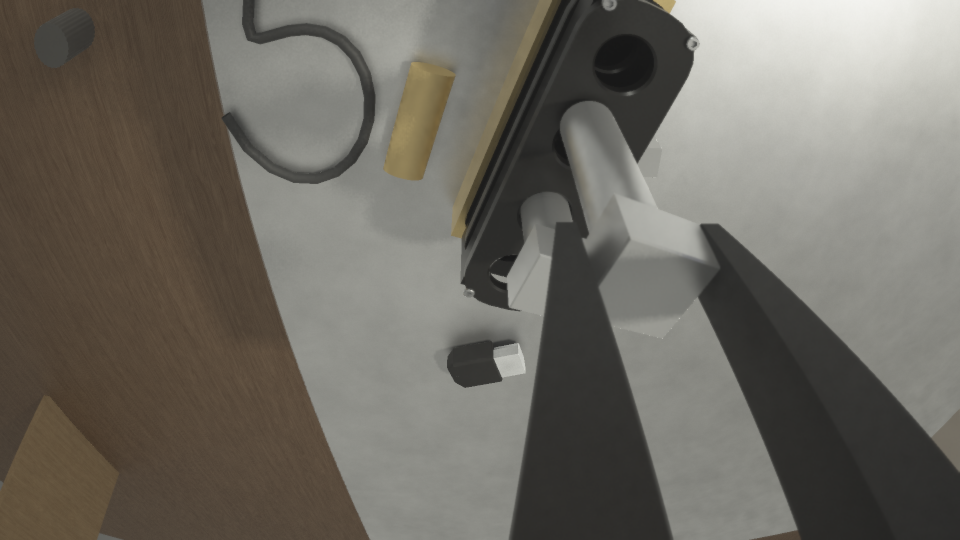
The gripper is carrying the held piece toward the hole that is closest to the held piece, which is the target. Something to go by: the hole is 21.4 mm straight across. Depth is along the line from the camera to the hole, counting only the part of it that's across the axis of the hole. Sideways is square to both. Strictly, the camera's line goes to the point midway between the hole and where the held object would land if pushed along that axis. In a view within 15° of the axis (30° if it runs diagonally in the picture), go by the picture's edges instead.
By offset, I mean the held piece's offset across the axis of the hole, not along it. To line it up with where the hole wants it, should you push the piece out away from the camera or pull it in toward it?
Push out

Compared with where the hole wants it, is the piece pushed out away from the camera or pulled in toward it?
Pulled in

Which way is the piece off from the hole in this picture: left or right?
right

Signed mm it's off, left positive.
-3.8 mm
